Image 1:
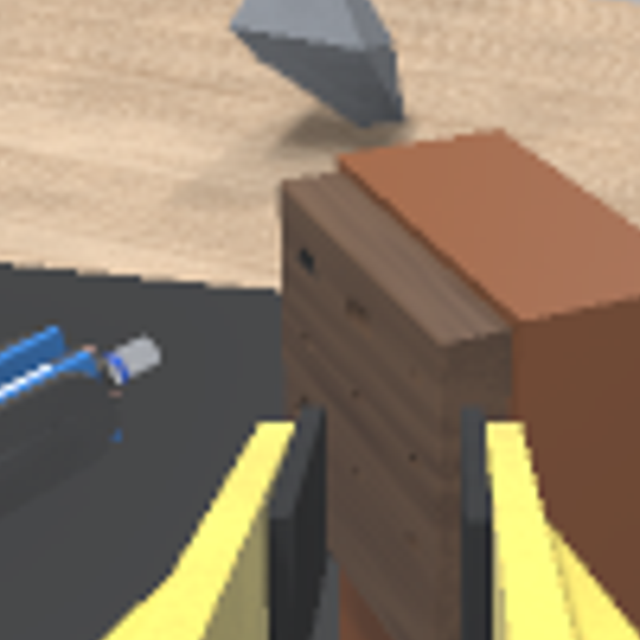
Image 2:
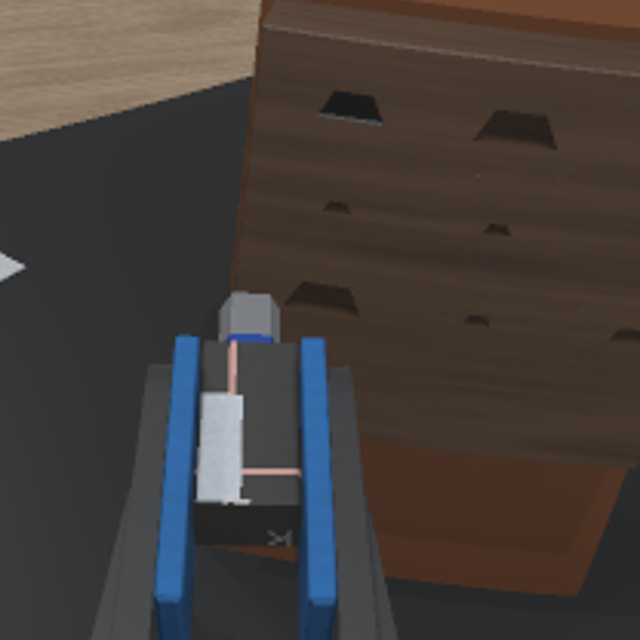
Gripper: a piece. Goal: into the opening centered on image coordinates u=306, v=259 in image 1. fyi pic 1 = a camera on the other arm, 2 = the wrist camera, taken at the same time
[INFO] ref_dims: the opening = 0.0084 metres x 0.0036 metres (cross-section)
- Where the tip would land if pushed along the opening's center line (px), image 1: (293, 318)

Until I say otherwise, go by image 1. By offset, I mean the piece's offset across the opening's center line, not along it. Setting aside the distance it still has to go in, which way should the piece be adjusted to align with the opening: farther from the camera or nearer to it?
Nearer

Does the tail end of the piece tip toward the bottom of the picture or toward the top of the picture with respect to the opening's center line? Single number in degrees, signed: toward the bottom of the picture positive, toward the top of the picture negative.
16

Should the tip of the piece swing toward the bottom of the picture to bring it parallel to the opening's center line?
Yes
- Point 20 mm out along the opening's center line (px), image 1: (200, 279)
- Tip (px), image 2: (250, 300)
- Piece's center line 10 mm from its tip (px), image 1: (104, 371)
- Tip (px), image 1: (151, 346)
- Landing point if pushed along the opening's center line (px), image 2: (289, 194)

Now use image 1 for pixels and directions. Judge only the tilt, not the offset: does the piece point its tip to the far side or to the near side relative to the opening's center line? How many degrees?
5 deg to the far side
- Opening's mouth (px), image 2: (352, 107)

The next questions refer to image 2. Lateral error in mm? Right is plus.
-4.6 mm

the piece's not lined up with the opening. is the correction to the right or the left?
to the right
